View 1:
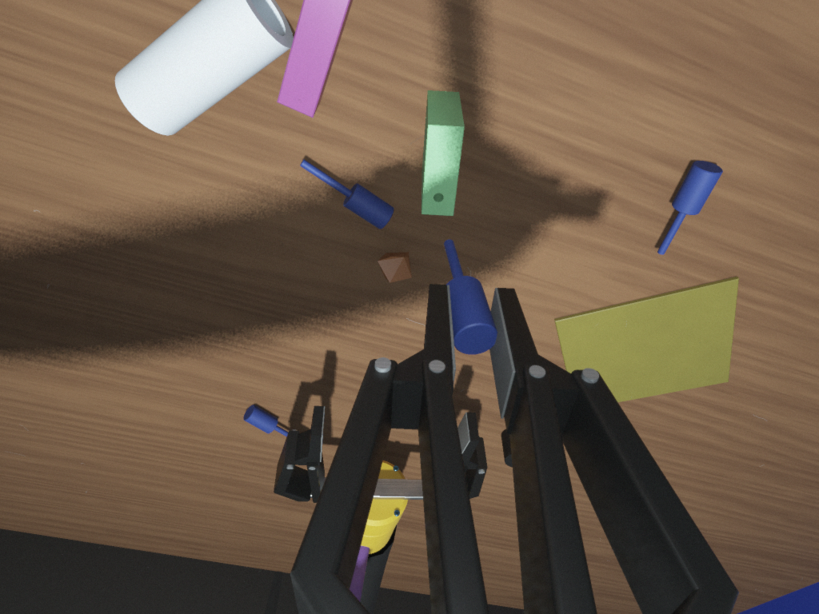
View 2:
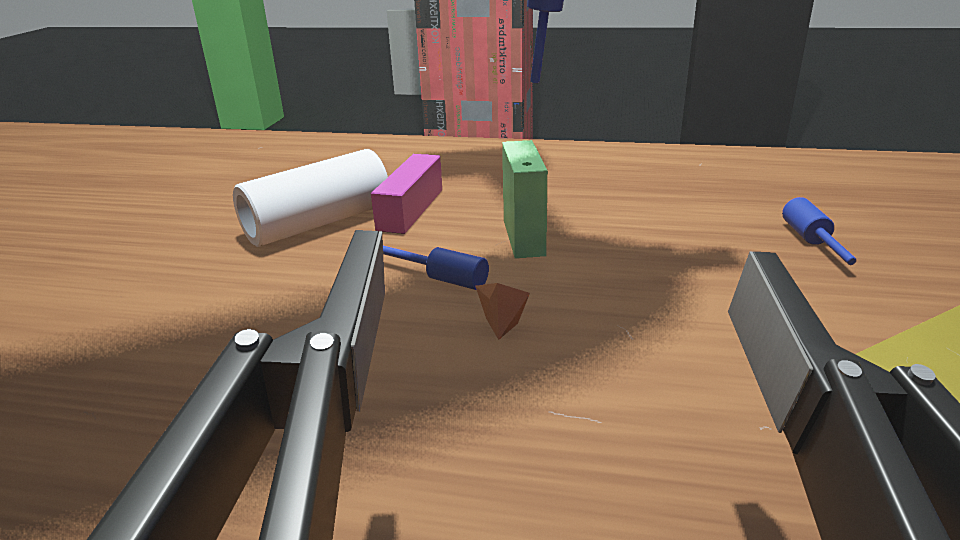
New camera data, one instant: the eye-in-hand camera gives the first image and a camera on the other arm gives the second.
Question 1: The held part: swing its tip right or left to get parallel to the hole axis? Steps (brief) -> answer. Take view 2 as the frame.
Tip at (534, 82)
30 mm back along its center line: (544, 13)
If it were straight, that would be at (535, 12)
The difference has a component of 8.8 px right
At about 2.31 px/mm, that's 8.8 / 2.31 = 3.8 mm
Its back end leans asin(3.8 / 30) = 7° that way, so its tip points left
Answer: Right
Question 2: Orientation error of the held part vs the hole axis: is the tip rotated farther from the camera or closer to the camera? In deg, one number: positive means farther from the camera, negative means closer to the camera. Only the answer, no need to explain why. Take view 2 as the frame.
-1
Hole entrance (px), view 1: (438, 197)
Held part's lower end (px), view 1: (448, 243)
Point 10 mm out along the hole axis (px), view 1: (439, 208)
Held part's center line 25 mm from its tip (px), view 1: (459, 279)
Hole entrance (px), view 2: (527, 163)
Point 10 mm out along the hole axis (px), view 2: (527, 144)
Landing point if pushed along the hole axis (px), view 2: (534, 163)
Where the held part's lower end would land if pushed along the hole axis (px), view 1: (445, 197)
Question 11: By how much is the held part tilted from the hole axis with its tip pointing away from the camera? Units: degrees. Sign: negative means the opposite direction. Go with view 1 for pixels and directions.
-1
